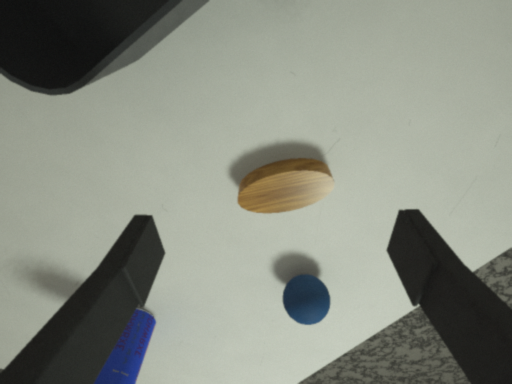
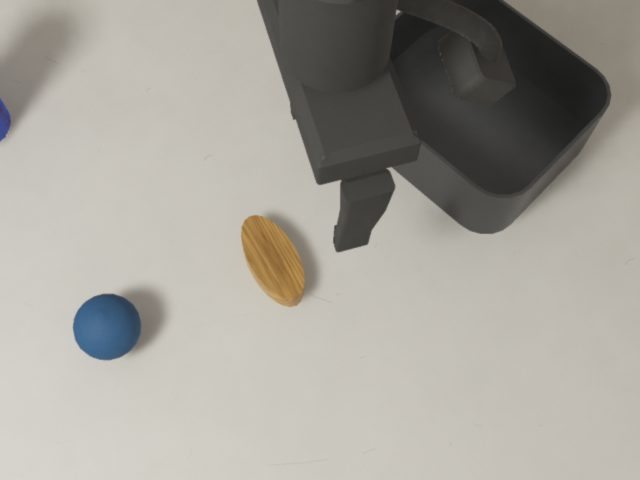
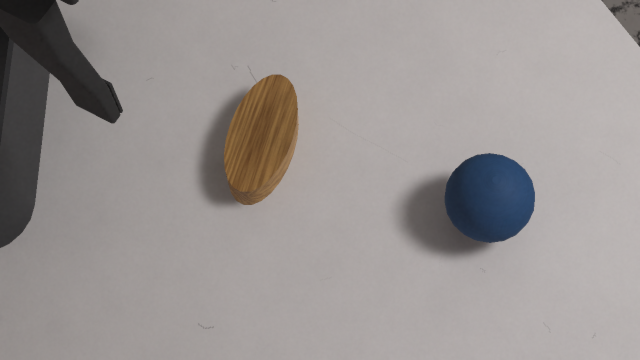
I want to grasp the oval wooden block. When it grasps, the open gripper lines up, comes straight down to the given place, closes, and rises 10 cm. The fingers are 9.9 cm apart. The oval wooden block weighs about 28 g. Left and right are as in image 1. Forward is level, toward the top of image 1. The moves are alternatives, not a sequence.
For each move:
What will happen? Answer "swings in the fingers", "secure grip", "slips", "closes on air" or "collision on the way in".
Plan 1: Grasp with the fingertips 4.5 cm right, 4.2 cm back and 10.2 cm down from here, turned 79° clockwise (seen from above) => secure grip
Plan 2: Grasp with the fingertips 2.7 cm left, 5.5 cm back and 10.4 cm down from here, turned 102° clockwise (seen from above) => slips
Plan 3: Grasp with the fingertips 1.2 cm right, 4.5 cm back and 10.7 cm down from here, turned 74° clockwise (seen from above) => secure grip
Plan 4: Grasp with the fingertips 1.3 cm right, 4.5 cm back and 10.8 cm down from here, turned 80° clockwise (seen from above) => secure grip
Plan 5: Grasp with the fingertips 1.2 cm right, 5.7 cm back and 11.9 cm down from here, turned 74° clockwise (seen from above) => collision on the way in
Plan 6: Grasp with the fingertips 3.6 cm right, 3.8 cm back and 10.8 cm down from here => collision on the way in
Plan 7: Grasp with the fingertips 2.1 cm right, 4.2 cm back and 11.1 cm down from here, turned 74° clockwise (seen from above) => secure grip
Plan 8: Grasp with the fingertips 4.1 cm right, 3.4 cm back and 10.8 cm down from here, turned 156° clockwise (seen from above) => collision on the way in
